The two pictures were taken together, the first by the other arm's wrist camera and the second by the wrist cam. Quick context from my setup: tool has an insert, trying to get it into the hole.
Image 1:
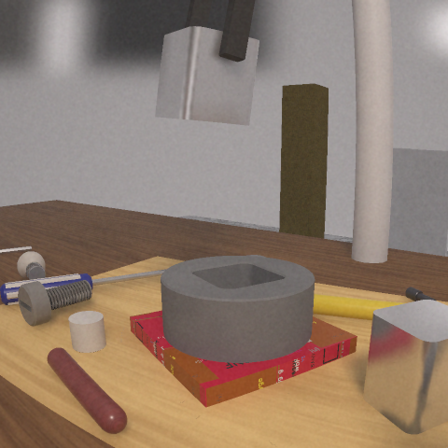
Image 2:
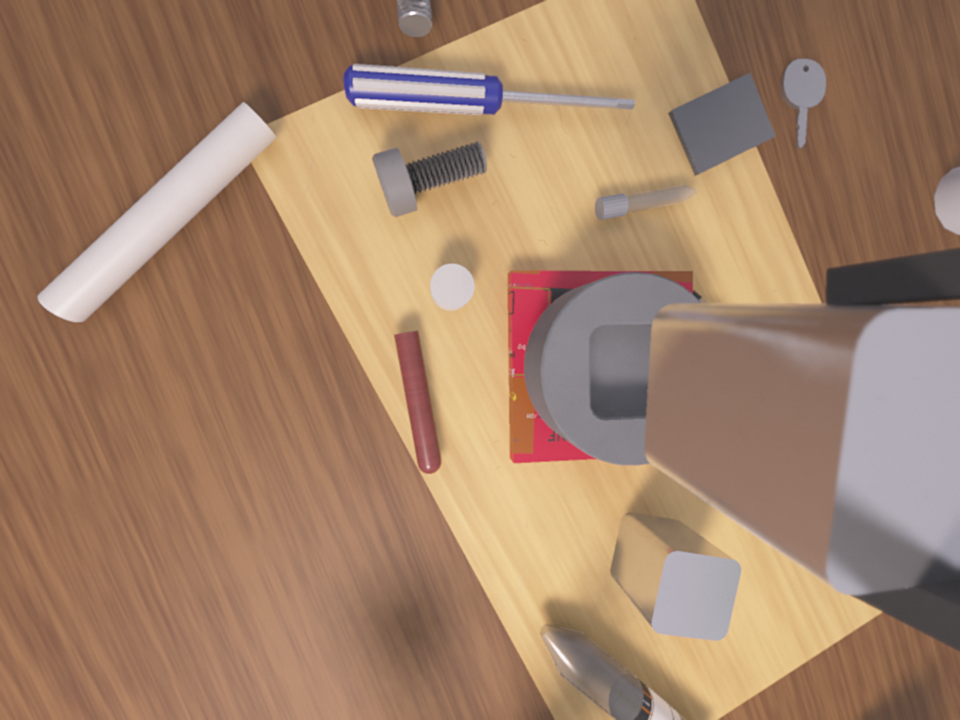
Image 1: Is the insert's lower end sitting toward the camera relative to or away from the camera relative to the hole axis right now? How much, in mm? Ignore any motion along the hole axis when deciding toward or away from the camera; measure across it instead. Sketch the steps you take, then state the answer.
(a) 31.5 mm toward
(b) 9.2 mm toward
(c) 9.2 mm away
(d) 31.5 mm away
Image 1: leading end at (200, 120), hole at (237, 273)
Image 2: leading end at (723, 385), hole at (635, 370)
Let g be the gap along the axis, d the offset away from image 1's camera, and s the offset to the right in image 1
s ≈ -21.3 mm
In image 1 it looks 82.3 mm out along the axis: 0.96 g + 0.28 d + 0.01 s = 82.3
In image 2 it looks 0.7 mm across the axis (down is positive): -0.93 d + 0.37 s = 0.7
Solving: g = 88.6 mm, d = -9.2 mm
Final answer: b

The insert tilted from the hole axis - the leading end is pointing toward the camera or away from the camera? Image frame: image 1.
Away

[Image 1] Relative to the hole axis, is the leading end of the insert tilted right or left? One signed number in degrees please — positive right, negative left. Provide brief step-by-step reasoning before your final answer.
Leading end at (200, 120)
30 mm back along its center line: (207, 66)
If it were straight, that would be at (202, 67)
The difference has a component of 5.2 px right
At about 1.83 px/mm, that's 5.2 / 1.83 = 2.8 mm
Its rear end leans asin(2.8 / 30) = 5° that way, so its leading end points left
Final answer: -5

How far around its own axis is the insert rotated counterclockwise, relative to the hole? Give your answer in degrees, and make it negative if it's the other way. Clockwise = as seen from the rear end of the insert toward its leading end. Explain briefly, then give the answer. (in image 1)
Across its leading end, its midline runs from (166, 117) to (233, 124)
Matched to the hole, that would run from (166, 117) to (233, 124)
So it's rolled about 0°
Final answer: 0

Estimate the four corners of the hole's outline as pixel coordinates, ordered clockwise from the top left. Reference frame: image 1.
(188, 270), (247, 261), (289, 277), (225, 290)

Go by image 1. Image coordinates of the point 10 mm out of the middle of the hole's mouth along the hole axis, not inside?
(237, 257)

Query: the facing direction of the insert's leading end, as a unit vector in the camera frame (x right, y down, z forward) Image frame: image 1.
[-0.12, 0.96, 0.24]

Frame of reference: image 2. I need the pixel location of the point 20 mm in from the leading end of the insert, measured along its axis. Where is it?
(794, 406)

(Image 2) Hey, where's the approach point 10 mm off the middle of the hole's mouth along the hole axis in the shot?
(646, 372)

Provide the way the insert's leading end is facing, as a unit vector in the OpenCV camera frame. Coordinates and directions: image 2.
[-0.17, -0.15, 0.97]

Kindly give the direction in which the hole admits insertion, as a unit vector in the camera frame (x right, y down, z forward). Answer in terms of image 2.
[-0.13, -0.04, 0.99]

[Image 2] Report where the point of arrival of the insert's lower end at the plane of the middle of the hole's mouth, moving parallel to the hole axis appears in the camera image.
(588, 365)

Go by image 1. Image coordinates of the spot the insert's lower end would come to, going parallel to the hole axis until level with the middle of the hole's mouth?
(201, 278)
